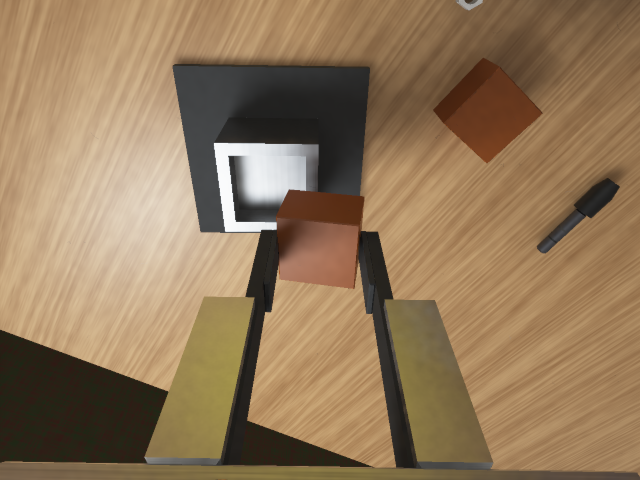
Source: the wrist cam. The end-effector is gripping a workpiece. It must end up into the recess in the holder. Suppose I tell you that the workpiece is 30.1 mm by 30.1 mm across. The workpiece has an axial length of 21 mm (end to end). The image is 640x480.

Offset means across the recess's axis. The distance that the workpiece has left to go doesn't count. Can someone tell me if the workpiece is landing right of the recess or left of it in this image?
It's landing right of it.
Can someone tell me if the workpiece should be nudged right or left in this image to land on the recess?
It should be nudged left.
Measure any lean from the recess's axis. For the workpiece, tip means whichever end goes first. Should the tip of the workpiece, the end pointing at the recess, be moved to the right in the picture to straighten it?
No
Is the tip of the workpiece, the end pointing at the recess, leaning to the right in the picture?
Yes
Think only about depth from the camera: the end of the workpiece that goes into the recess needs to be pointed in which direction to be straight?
Away from the camera
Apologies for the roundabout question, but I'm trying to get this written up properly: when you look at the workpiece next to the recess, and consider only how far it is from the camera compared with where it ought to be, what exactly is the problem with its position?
It's too far from the camera
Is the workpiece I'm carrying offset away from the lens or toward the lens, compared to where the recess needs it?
It's offset away from the lens.
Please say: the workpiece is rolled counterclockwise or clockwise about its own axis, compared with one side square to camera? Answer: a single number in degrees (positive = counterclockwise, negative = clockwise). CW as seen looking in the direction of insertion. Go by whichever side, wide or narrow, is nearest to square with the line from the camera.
11.9
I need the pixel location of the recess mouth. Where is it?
(268, 190)
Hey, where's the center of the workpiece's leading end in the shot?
(325, 224)
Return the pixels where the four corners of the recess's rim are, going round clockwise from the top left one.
(228, 155), (305, 156), (305, 222), (235, 221)
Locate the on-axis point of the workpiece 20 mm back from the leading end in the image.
(317, 253)
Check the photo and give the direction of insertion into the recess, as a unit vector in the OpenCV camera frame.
[0.00, -0.55, 0.83]
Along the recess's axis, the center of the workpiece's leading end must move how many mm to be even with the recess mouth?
15.5 mm
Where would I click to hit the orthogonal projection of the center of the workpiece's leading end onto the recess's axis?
(265, 208)
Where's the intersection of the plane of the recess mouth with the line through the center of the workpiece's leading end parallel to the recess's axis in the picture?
(324, 205)
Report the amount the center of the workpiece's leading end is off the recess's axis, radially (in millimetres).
25.6 mm
